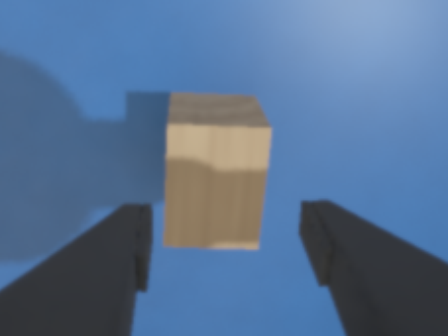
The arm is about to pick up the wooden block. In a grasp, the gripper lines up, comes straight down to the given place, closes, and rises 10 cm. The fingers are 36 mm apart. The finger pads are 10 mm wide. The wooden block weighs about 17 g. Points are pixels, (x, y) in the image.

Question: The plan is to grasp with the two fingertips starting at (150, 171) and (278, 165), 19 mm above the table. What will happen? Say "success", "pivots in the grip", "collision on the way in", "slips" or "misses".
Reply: success
